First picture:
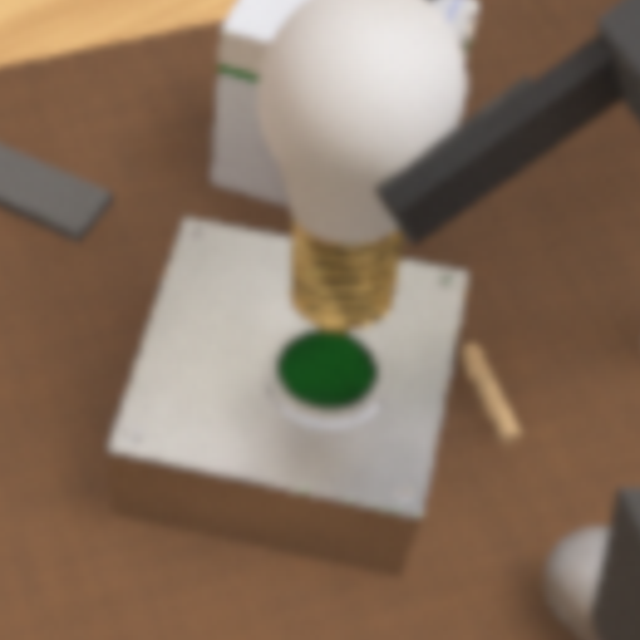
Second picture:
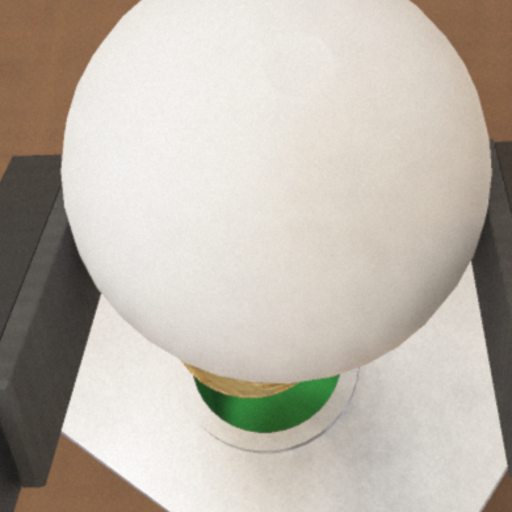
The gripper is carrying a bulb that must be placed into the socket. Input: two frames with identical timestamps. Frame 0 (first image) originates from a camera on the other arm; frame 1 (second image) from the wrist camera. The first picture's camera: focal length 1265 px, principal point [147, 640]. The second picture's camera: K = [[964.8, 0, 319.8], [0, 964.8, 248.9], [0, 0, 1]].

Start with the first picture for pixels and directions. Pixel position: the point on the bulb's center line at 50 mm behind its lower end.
[358, 108]
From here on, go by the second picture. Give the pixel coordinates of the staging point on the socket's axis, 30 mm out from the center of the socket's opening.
[247, 309]
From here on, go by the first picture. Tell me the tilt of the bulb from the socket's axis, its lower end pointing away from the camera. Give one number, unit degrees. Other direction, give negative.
-8
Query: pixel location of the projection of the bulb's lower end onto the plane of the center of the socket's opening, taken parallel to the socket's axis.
[328, 368]
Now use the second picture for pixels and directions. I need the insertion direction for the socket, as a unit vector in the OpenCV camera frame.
[0.04, 0.34, 0.94]
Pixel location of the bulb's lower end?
[250, 317]
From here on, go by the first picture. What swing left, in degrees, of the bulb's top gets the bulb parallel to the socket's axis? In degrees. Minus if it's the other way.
-5
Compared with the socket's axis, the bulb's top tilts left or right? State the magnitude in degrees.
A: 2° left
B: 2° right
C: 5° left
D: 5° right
C
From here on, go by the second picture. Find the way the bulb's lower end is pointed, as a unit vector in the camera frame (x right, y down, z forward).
[-0.12, 0.34, 0.93]
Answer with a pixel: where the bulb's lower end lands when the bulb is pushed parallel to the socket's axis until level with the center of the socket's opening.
[266, 358]
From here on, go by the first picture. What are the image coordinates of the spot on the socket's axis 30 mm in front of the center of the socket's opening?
[343, 288]
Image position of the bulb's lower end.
[342, 298]
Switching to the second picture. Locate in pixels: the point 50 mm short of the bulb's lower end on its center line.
[275, 185]
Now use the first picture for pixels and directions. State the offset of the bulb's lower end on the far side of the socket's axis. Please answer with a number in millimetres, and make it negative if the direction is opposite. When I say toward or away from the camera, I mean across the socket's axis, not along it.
0.1
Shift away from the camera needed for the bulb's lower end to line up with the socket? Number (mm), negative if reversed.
-0.1
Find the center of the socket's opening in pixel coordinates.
[327, 368]
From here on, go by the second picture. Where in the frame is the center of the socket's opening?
[266, 357]
